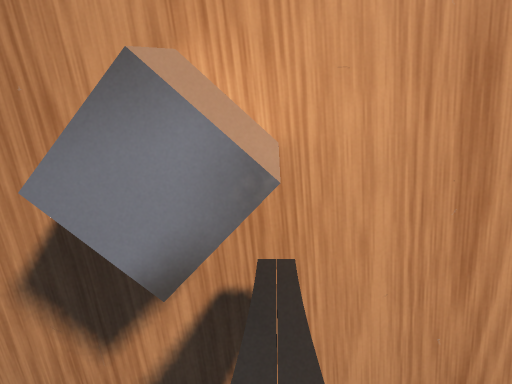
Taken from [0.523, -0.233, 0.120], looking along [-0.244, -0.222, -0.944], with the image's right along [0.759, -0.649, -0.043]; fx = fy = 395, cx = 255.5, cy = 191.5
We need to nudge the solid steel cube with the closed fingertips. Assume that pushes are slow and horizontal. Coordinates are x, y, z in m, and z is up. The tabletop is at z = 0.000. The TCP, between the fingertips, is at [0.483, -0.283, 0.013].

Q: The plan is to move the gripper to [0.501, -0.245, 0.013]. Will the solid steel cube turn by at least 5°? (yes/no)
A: yes

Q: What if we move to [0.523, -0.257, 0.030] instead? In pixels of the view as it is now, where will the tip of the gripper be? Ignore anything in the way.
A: [342, 137]
